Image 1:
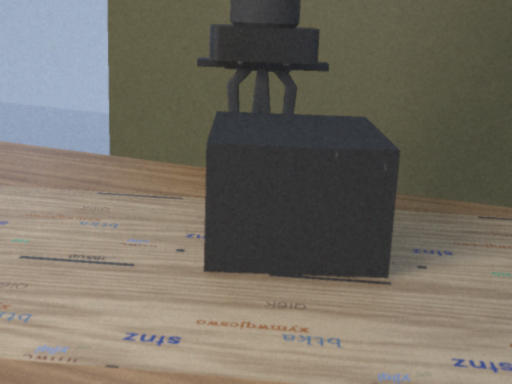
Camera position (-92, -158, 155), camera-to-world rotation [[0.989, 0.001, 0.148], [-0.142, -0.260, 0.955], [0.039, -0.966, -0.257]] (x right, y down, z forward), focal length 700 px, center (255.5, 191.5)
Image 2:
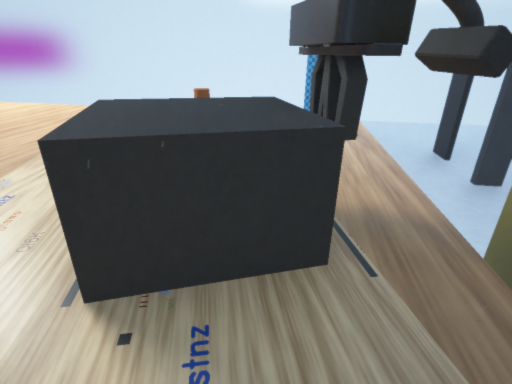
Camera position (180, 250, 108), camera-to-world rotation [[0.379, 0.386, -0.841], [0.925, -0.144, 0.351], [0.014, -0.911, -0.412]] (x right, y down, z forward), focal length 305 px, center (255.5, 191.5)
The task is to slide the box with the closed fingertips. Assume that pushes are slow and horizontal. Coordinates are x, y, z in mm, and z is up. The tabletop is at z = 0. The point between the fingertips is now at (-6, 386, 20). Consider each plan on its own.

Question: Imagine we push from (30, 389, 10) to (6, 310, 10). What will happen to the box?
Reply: It slides along with almost no turn.

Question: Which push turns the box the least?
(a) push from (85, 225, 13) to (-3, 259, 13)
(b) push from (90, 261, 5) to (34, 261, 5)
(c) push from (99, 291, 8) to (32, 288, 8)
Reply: (c)

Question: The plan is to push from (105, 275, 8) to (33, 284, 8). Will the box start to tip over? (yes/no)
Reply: no

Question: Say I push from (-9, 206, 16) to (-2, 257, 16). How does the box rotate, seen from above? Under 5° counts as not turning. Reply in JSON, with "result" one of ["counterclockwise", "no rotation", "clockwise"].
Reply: {"result": "no rotation"}

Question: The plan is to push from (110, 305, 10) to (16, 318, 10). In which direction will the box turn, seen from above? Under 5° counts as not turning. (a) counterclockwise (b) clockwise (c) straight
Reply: a

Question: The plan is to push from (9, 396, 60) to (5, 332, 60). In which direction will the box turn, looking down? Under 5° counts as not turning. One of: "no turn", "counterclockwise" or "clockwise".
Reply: no turn

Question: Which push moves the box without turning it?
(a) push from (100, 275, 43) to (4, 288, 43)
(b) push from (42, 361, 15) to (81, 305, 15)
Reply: (a)

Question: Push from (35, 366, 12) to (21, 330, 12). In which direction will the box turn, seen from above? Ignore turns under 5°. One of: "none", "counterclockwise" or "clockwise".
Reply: none
